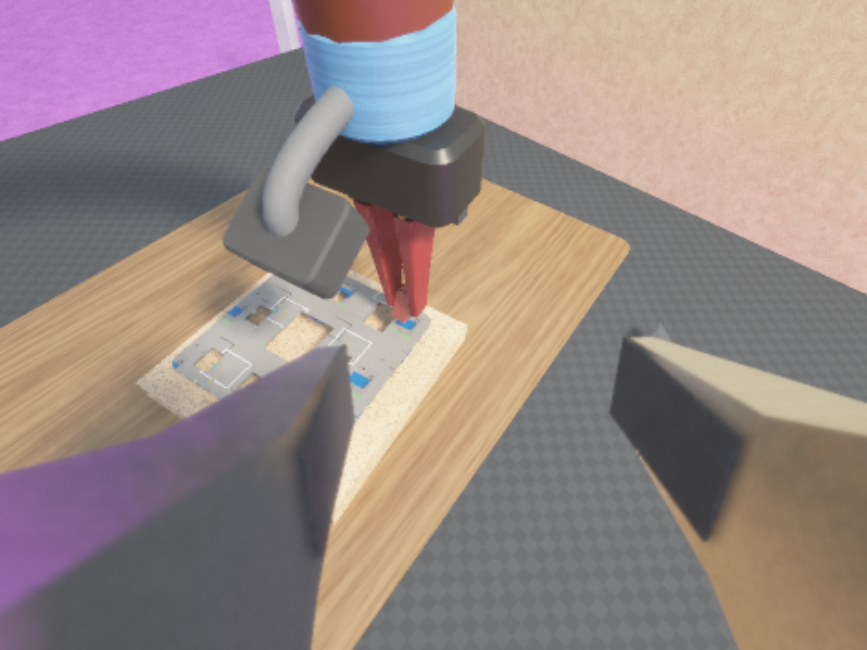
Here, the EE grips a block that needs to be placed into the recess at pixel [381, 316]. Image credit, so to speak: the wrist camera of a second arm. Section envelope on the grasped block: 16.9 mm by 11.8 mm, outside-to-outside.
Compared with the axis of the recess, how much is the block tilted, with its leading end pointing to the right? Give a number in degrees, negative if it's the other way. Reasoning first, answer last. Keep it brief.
Leading end at (403,314)
10 mm back along its center line: (405,305)
If it were straight, that would be at (402,306)
The difference has a component of 3.0 px to the right
At about 1.33 px/mm, that's 3.0 / 1.33 = 2.3 mm
Its back end leans asin(2.3 / 10) = 13° that way, so its leading end points to the left
Answer: -13
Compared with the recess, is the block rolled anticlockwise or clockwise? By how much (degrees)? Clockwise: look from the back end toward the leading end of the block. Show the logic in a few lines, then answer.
Across its leading end, its midline runs from (397,311) to (408,318)
Matched to the recess, that would run from (397,311) to (408,318)
So it's rolled about 0°
Answer: 0 degrees
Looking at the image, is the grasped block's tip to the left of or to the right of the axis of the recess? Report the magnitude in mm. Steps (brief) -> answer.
Leading end at (403,314), recess at (381,316)
Gap along the axis ≈ 4.8 mm
Pushed straight in, it lands at (403,318)
Its miss has a component of 22.0 px to the right
Scale that way ≈ 1.29 px/mm
Offset = 22.0 / 1.29 = 17.1 mm
Answer: right, 17.1 mm
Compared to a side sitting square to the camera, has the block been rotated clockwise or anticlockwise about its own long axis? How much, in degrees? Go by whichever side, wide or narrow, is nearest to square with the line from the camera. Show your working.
Across its leading end, its midline runs from (397,311) to (408,318)
Square to the camera, that would run from (396,312) to (409,316)
So it's rolled about 22° clockwise
Answer: clockwise, 22 degrees
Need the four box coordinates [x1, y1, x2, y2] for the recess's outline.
[361, 302, 400, 332]
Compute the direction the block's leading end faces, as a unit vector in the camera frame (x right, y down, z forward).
[-0.24, 0.65, 0.72]
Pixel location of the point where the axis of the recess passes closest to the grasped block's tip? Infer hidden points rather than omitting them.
(380,312)
